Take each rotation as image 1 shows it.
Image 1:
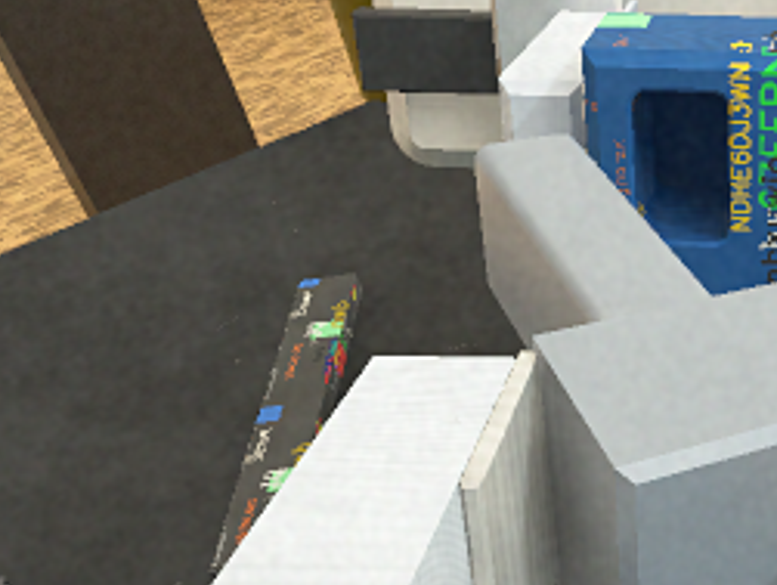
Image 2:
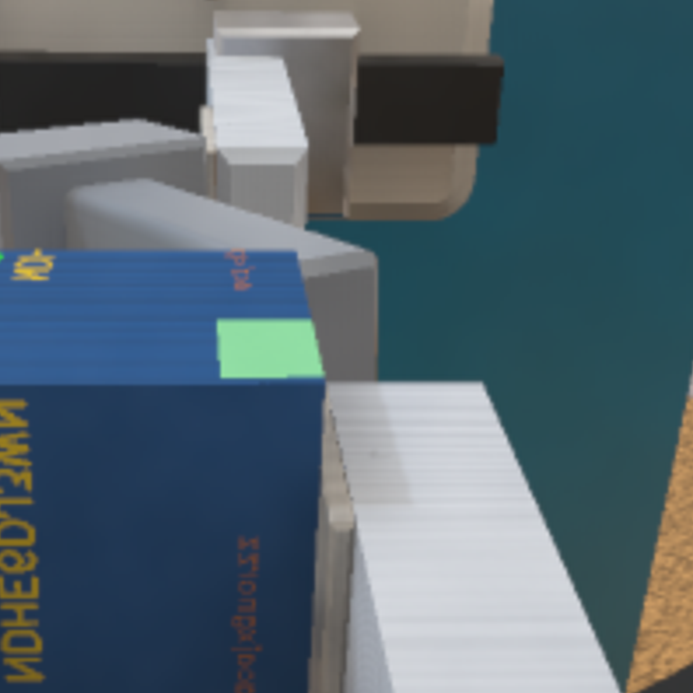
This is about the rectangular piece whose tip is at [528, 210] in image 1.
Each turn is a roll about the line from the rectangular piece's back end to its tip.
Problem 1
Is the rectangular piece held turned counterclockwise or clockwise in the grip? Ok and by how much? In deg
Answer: 2 deg clockwise
